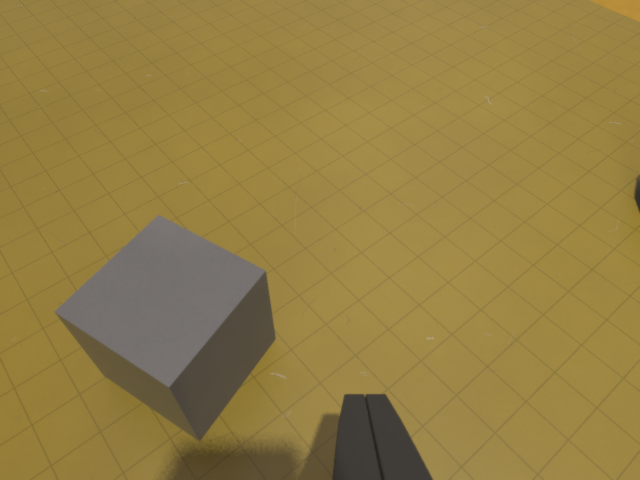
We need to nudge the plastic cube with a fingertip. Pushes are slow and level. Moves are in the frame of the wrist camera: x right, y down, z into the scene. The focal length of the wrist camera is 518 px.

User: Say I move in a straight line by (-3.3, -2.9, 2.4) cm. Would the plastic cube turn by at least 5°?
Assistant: Yes

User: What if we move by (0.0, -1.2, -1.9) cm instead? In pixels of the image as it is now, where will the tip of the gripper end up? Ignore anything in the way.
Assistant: (372, 399)

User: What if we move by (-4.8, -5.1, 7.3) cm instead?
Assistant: (216, 215)

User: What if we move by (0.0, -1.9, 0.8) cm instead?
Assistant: (361, 337)

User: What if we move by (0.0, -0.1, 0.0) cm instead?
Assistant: (364, 423)

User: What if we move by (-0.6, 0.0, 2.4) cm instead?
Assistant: (335, 394)

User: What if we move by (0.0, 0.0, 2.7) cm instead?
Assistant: (355, 391)

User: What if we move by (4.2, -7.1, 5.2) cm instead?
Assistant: (481, 151)
